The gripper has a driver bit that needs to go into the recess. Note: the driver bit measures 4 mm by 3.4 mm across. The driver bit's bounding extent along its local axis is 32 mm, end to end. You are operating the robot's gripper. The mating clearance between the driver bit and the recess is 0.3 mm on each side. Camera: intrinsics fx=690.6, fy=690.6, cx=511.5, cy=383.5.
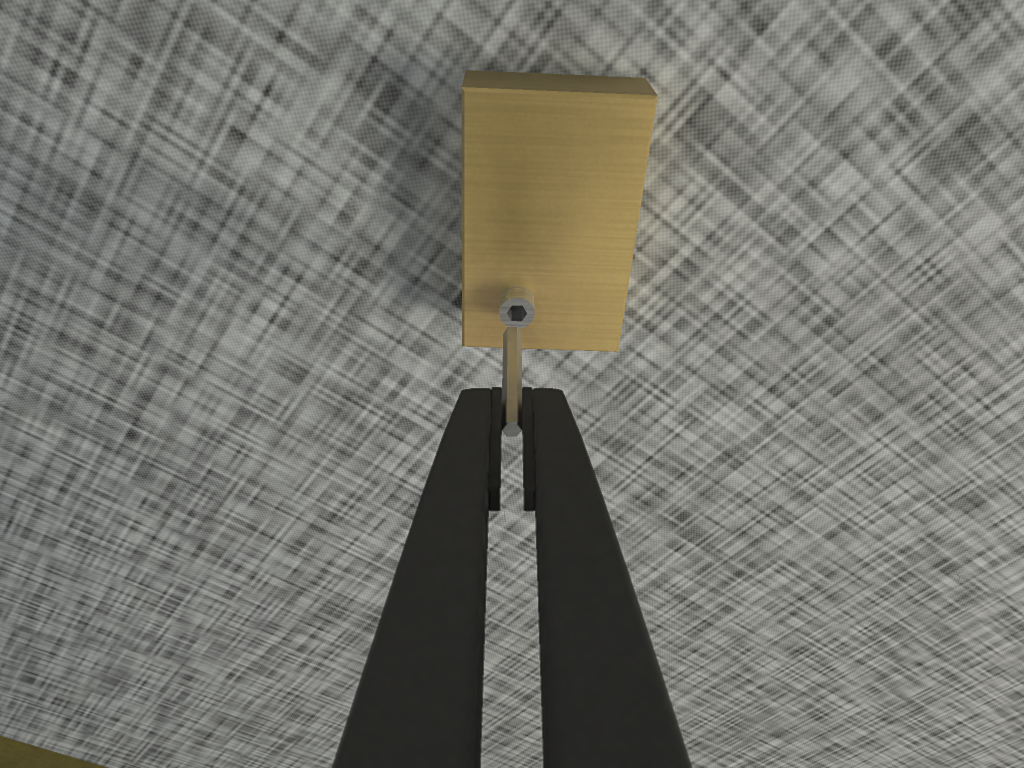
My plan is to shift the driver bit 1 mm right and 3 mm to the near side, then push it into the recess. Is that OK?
No. Swing the driver bit's back end 3° to the near side, pivoting on its tip. Roll it 2° clockwise, as seen from its back end. Then make that move, and guide it straight in.

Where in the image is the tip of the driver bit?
(512, 332)

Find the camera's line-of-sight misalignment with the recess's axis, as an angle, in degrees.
30°

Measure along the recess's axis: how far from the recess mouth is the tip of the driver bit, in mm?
4 mm

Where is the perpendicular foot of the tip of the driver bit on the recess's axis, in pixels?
(517, 322)

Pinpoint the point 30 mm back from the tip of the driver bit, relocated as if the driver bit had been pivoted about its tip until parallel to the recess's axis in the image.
(512, 418)
